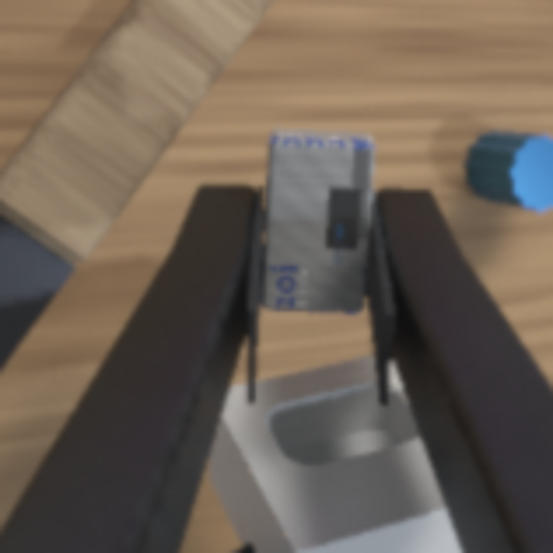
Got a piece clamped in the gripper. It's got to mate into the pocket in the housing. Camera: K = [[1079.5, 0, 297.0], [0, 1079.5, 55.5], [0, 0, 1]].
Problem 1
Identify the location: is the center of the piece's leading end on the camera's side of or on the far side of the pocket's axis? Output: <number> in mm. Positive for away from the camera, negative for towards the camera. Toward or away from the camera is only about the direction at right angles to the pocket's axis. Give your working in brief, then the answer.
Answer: Tip at [311, 305], pocket at [345, 421]
Gap along the axis ≈ 12.1 mm
Pushed straight in, it lands at [310, 372]
Its miss has a component of 47.8 px away from the camera
Scale that way ≈ 4.03 px/mm
Offset = 47.8 / 4.03 = 11.9 mm
Final answer: 11.9
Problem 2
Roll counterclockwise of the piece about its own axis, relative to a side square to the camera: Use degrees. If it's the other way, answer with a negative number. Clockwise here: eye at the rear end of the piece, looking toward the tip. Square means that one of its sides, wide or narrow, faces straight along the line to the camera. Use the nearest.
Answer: 2
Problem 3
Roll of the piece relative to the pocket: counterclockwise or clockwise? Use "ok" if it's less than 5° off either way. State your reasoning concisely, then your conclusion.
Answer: Across its tip, its midline runs from [266, 302] to [357, 307]
Matched to the pocket, that would run from [269, 309] to [352, 300]
So it's rolled about 22° clockwise
Final answer: clockwise
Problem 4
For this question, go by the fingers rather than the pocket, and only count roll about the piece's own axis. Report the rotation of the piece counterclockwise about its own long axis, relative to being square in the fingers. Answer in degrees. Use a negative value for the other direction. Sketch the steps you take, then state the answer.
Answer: Across its tip, its midline runs from [266, 302] to [357, 307]
Square in the fingers, that would run from [266, 302] to [357, 307]
So it's rolled about 0°
Final answer: 0
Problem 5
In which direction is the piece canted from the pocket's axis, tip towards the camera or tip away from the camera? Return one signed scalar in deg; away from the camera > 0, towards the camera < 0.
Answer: -10
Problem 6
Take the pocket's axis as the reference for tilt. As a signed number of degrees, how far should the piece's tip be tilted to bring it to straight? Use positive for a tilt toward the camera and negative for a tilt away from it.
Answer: -10°
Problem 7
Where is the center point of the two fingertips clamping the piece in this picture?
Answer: [314, 226]
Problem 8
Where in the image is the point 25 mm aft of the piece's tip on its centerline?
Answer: [321, 146]
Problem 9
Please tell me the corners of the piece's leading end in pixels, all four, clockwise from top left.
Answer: [266, 295], [356, 299], [358, 314], [265, 310]
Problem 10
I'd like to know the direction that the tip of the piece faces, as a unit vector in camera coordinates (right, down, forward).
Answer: [-0.05, 0.99, 0.14]
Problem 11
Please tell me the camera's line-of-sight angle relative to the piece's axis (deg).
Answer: 69°
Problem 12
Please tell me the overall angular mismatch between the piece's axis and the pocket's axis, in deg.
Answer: 10°
